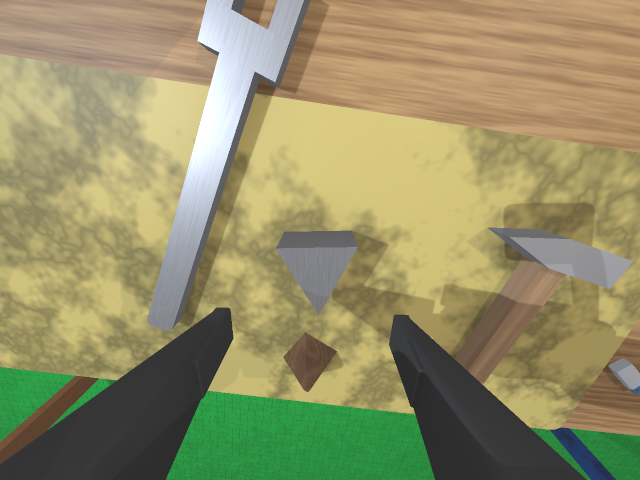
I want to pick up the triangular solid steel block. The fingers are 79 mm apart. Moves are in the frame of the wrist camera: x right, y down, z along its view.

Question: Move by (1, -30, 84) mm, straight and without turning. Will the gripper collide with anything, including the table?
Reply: Yes.

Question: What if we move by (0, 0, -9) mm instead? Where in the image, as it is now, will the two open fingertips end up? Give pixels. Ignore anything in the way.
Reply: (224, 330) and (397, 337)

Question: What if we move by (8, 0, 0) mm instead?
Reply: (247, 323) and (406, 329)

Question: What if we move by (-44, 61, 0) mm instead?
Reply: (143, 445) and (302, 451)

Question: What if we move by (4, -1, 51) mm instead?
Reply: (264, 296) and (374, 300)

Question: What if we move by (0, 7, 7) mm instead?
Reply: (237, 331) and (386, 337)

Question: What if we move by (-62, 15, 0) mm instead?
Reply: (108, 354) and (267, 361)

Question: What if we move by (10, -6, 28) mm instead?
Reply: (266, 298) and (394, 303)

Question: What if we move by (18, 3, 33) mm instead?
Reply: (279, 310) and (403, 315)
